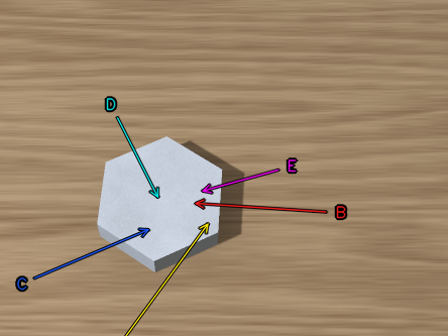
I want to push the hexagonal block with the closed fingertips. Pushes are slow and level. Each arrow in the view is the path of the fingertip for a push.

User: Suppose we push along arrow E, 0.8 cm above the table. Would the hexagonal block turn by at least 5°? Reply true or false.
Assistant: false
